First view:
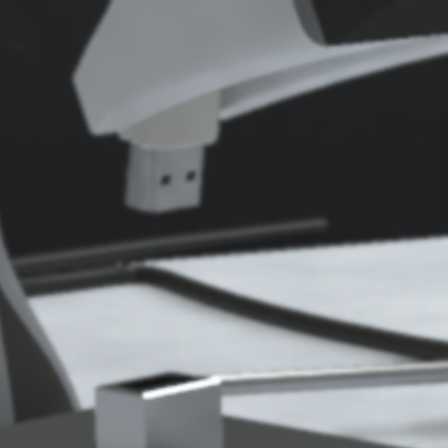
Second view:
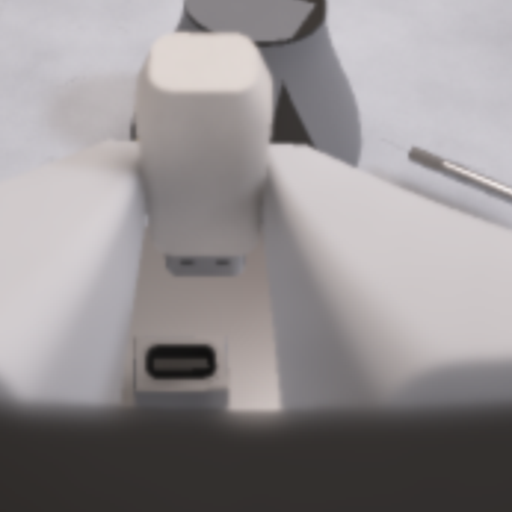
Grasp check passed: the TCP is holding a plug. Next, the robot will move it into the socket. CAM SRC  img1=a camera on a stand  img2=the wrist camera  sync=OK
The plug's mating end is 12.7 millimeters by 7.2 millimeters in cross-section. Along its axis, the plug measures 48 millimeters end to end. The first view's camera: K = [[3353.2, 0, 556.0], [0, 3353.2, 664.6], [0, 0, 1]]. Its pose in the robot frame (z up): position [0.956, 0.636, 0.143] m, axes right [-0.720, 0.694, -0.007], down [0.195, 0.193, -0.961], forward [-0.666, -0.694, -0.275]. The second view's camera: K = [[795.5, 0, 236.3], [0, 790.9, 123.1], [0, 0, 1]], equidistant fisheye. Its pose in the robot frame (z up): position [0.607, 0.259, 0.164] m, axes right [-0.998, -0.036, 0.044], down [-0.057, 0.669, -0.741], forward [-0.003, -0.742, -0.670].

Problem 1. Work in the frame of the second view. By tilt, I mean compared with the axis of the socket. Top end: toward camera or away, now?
toward

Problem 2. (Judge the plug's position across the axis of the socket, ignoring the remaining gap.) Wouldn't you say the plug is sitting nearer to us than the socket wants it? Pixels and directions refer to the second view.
No
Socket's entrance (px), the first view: [157, 382]
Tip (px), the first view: [162, 202]
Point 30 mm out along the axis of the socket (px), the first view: [150, 206]
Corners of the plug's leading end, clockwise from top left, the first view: [119, 201], [176, 192], [204, 204], [146, 213]
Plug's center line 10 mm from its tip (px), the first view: [166, 145]
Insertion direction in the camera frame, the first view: [0.01, 0.96, 0.27]
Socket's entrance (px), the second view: [181, 361]
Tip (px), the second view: [205, 257]
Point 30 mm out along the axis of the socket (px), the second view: [179, 266]
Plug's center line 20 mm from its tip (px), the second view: [204, 193]
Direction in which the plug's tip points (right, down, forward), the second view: [-0.03, 0.59, 0.80]
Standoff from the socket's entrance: 30.1 mm
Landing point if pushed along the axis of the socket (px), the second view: [203, 353]
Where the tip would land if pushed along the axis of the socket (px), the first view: [168, 377]

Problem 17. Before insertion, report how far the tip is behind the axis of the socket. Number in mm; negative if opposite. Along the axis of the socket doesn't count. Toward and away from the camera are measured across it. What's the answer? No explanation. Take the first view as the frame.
4.1

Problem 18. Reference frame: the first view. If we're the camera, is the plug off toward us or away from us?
away from us
